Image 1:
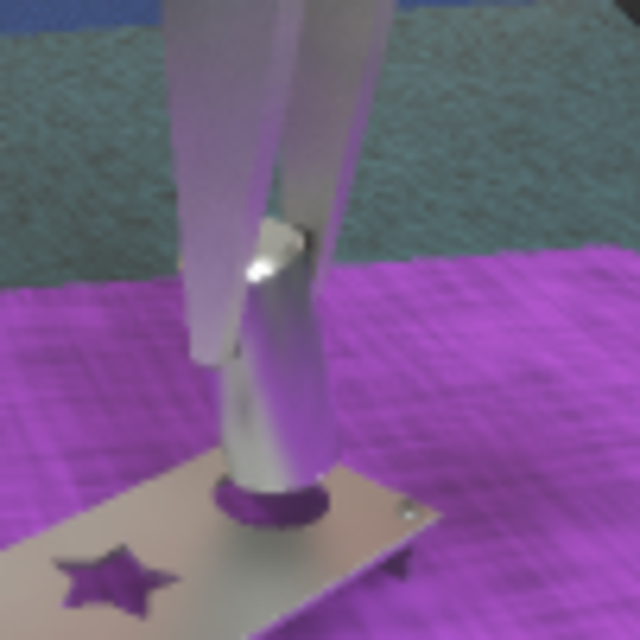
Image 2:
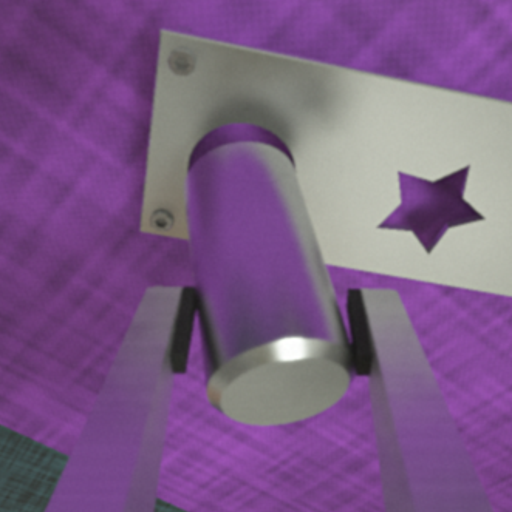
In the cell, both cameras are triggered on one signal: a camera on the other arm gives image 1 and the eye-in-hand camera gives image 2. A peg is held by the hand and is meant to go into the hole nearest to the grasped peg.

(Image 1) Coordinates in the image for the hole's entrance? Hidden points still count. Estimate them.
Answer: (271, 496)

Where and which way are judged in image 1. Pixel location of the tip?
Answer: (286, 464)

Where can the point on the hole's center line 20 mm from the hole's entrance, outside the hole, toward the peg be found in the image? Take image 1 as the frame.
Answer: (279, 416)

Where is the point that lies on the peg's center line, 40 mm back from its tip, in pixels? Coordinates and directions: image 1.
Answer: (252, 301)

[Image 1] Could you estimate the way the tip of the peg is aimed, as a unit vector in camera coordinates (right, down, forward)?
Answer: [0.23, 0.88, 0.42]

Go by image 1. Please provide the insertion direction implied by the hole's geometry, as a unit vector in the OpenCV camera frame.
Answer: [-0.04, 0.92, 0.38]

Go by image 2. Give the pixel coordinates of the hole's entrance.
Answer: (241, 173)

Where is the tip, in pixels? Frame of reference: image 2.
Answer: (239, 181)

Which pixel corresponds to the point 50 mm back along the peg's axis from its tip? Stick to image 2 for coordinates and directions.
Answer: (281, 375)

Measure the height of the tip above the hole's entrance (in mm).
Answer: 9 mm

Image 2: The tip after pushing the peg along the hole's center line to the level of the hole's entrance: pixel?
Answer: (241, 162)

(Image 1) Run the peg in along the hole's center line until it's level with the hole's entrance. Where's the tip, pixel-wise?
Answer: (282, 500)

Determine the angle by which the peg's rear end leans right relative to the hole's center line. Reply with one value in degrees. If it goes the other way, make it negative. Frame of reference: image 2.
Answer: +12

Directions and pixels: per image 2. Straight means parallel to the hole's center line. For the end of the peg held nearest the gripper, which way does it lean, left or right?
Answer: right

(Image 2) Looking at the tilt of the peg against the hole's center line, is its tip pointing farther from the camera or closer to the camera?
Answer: closer

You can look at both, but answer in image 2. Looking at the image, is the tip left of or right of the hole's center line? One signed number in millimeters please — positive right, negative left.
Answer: 0

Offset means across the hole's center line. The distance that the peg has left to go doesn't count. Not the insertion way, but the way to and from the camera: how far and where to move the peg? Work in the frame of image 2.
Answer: 3 mm farther from the camera

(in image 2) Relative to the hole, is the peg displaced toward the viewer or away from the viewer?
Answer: Toward the viewer

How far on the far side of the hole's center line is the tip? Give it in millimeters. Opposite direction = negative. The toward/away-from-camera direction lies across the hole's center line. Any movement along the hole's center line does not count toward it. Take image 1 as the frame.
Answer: -1

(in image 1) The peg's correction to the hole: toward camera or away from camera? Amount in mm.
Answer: Away from camera, 1 mm.
